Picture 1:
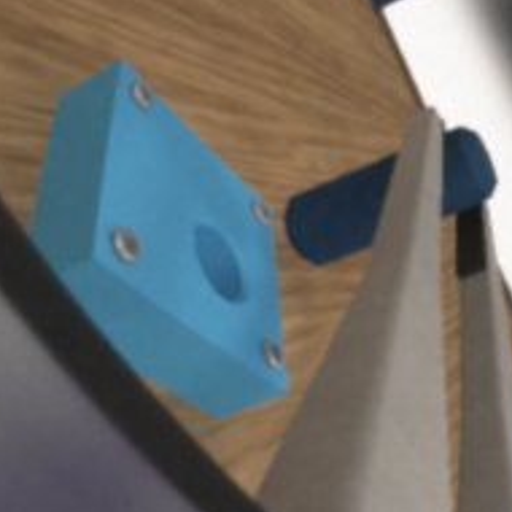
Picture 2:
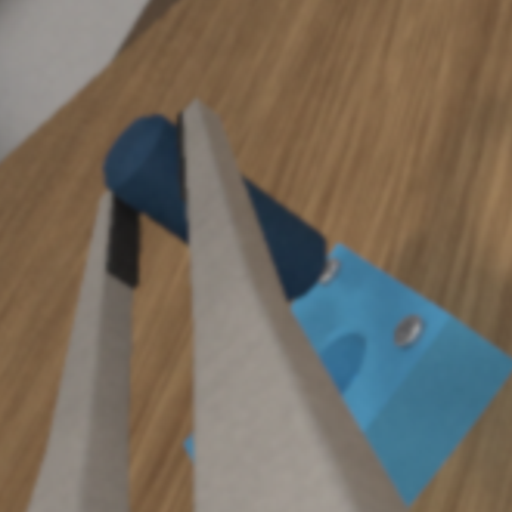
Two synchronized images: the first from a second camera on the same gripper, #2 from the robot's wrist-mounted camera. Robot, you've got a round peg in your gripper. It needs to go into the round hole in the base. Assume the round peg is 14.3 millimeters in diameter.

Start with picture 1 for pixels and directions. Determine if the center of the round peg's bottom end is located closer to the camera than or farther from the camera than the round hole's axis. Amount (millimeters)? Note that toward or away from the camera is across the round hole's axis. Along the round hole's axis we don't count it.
farther, 12.9 mm
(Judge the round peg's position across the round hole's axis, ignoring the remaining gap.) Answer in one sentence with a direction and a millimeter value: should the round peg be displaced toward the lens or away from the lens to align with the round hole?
It should be displaced 12.9 mm toward the lens.
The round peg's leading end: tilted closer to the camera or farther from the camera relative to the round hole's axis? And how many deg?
farther, 2 degrees
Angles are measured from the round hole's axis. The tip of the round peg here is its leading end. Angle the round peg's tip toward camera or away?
toward
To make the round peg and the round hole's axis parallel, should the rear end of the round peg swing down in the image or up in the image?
up
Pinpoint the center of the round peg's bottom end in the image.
[298, 234]
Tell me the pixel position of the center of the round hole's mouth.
[222, 260]
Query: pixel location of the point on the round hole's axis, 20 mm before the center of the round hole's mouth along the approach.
[317, 216]
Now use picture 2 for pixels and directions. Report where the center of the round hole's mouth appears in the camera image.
[329, 368]
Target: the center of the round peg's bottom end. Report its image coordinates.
[304, 273]
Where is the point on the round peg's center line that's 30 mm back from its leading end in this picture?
[167, 175]
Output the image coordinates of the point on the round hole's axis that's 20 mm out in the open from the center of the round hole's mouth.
[236, 308]
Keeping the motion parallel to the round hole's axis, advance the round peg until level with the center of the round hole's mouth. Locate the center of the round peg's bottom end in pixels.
[348, 304]
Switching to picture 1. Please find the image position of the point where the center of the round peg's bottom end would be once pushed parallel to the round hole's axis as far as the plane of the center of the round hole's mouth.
[253, 254]
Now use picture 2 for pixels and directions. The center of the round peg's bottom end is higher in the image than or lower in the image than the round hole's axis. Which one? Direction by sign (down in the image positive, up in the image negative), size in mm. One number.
-10.8
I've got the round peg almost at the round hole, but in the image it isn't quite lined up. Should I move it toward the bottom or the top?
bottom
